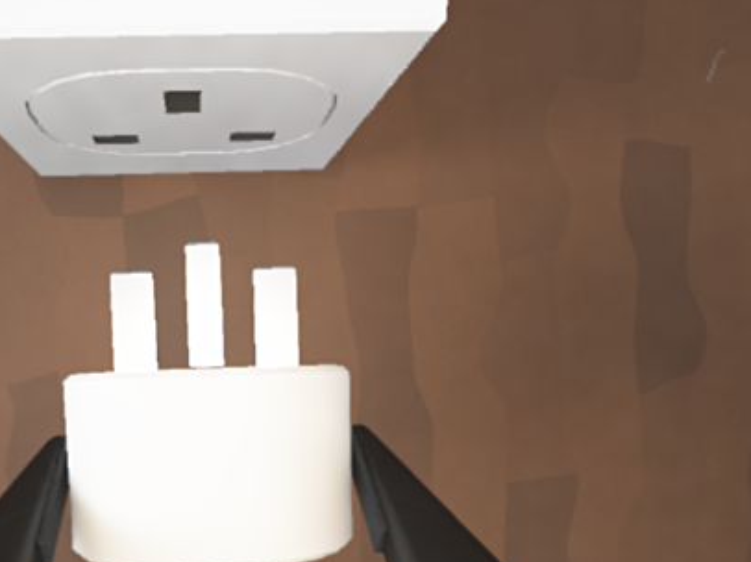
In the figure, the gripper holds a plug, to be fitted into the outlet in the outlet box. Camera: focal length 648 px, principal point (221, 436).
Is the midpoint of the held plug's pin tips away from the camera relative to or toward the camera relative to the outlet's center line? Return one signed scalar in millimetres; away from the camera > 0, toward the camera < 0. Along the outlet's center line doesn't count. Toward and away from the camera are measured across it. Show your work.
Leading end at (202, 258), outlet at (183, 119)
Gap along the axis ≈ 20.8 mm
Pushed straight in, it lands at (196, 101)
Its miss has a component of 17.9 px toward the camera
Scale that way ≈ 2.31 px/mm
Offset = 17.9 / 2.31 = 7.7 mm
Answer: -7.7

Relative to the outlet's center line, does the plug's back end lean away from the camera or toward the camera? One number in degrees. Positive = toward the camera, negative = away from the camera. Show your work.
If it were straight, the plug would be seen about 84° from end-on
It's seen about 79° from end-on
Its back end leans 84 - 79 = 5° toward the camera, so its leading end points away from the camera
Answer: 5

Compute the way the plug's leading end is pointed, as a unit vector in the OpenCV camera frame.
[-0.04, -1.00, -0.08]

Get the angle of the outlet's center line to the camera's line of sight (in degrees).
74°

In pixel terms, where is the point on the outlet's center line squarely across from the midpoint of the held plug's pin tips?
(189, 264)

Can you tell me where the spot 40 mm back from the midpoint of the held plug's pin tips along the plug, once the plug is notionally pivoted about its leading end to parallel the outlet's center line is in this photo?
(212, 530)
